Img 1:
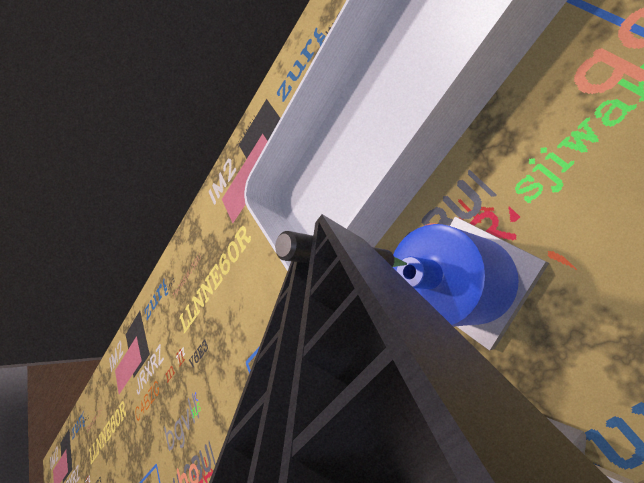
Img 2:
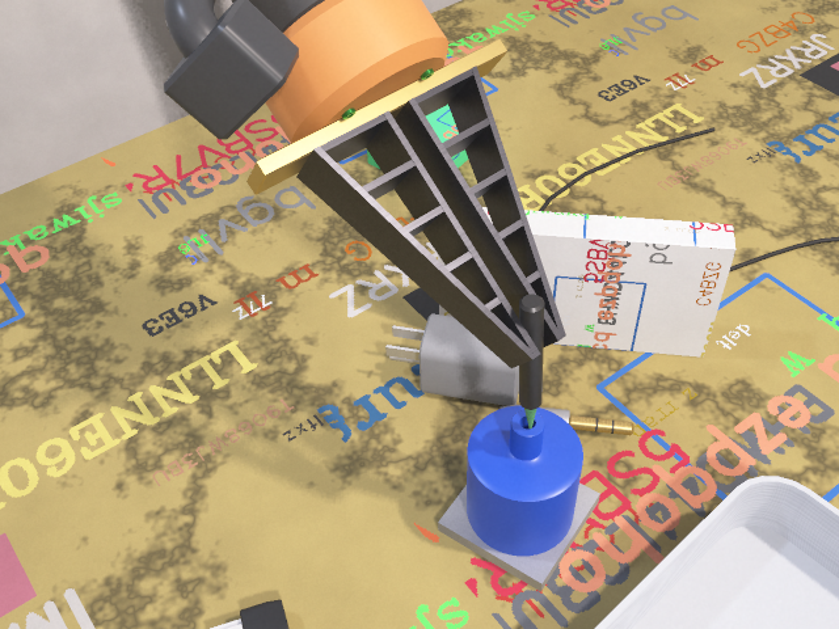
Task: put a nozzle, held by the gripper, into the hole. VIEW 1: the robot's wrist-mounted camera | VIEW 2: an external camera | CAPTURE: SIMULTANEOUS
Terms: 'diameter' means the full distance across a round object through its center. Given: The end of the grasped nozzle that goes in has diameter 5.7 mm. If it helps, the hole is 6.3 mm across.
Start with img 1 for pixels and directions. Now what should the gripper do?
Swing the nozzle's back end 3° to the far side, pivoting on its tip. Move the nozzle 0.3 cm toward the bottom of the picture and 0.1 cm to the near side. Then slide it straight in.
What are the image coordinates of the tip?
[405, 263]
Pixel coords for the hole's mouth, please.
[409, 272]
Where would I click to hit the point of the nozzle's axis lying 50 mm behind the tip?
[329, 252]
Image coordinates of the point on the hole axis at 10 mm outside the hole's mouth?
[396, 270]
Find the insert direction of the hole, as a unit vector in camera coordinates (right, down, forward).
[0.69, 0.12, 0.71]
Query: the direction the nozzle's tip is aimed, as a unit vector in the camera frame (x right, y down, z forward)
[0.65, 0.12, 0.75]
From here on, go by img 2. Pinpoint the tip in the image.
[530, 427]
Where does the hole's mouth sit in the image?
[527, 422]
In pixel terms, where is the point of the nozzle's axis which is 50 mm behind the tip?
[531, 341]
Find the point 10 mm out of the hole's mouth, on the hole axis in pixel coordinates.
[529, 406]
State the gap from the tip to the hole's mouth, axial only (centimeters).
0.1 cm
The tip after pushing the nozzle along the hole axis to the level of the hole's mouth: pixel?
[530, 429]
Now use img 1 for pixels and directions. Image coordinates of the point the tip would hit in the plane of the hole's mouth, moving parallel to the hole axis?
[407, 264]
